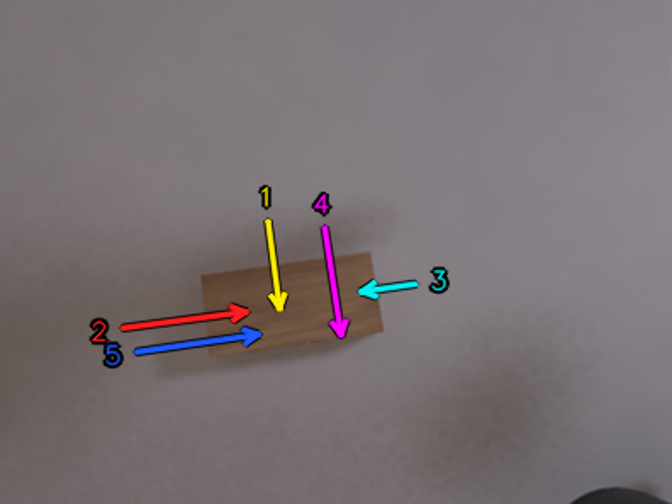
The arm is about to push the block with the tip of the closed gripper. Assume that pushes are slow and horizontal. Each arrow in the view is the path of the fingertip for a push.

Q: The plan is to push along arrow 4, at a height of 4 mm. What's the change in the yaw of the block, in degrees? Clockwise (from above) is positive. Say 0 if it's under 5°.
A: 47
